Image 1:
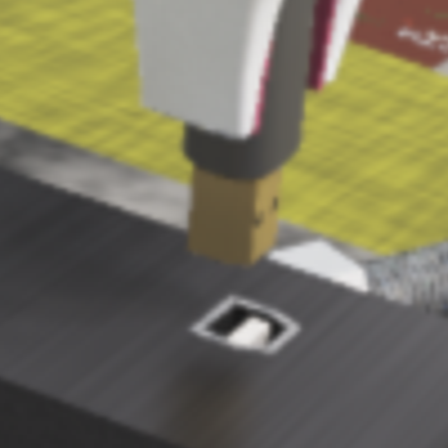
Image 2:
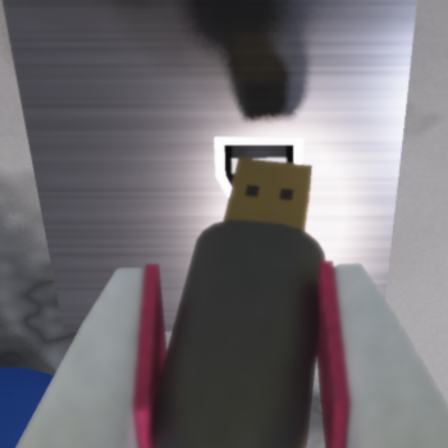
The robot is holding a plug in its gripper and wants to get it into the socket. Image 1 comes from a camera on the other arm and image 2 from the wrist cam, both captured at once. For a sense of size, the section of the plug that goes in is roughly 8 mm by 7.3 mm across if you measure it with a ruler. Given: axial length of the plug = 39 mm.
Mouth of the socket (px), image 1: (248,326)
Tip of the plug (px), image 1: (234,245)
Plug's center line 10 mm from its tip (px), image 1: (240,166)
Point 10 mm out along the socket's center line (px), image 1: (260,245)
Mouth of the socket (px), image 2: (259,169)
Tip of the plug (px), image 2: (274,186)
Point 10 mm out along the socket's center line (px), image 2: (259,224)
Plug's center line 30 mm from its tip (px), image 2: (234,400)
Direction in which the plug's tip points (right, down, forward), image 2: [0.13, -0.63, 0.77]
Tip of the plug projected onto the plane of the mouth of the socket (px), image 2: (273,143)
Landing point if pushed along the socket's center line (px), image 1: (225,310)
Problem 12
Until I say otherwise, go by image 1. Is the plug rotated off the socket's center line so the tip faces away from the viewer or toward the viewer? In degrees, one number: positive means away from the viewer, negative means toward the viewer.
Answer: 7
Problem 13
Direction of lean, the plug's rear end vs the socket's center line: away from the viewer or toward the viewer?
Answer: Toward
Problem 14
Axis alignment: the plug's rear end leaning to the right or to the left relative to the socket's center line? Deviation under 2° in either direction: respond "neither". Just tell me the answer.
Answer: Left
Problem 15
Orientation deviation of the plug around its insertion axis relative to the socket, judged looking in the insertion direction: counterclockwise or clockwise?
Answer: clockwise
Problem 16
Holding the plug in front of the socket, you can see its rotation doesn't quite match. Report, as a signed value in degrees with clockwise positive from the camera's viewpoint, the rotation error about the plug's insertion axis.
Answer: +2 degrees
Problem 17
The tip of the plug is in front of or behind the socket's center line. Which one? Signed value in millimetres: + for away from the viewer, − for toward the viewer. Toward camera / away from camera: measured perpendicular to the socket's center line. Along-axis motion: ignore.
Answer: 3.0
